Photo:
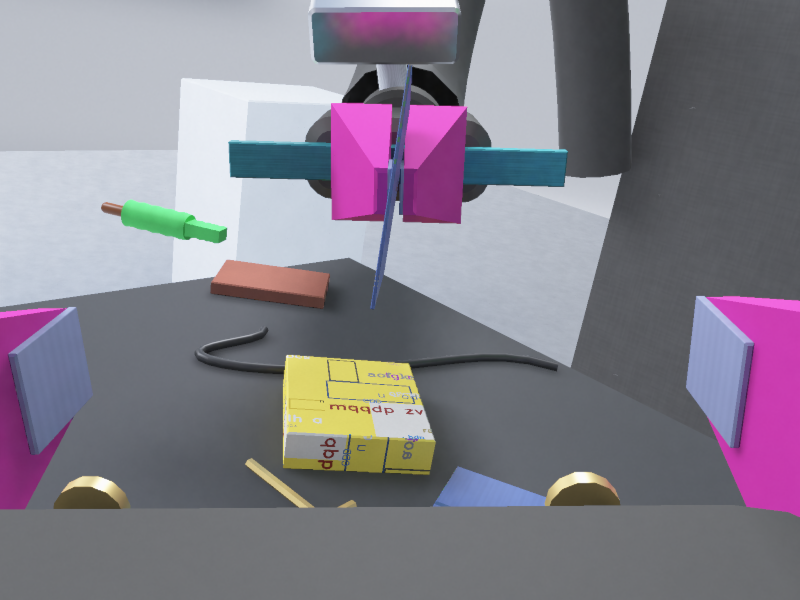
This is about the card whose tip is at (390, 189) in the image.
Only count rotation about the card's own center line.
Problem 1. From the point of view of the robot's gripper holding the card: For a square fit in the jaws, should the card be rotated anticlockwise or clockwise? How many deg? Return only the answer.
clockwise, 7.4 deg

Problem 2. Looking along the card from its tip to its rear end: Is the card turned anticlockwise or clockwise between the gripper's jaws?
clockwise

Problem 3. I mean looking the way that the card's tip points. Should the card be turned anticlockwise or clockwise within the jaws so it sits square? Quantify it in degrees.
clockwise, 7.4 deg
